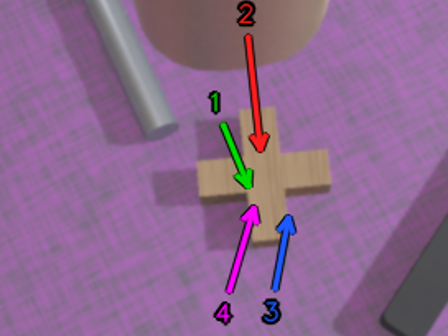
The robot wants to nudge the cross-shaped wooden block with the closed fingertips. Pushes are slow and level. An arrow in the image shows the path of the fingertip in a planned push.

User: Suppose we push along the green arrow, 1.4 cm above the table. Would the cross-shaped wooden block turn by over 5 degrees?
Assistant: Yes
